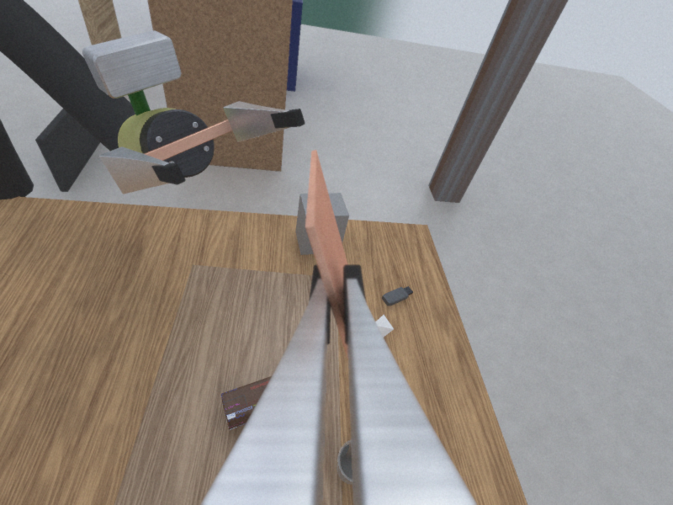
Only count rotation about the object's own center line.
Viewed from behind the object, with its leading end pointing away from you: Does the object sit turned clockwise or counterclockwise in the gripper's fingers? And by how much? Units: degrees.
14° counterclockwise
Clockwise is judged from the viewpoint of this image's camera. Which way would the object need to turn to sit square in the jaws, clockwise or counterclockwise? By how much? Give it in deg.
14° clockwise
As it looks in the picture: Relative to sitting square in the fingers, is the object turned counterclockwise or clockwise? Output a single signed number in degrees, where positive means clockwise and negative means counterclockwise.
-14
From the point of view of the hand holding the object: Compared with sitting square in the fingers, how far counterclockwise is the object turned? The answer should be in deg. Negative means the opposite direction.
14
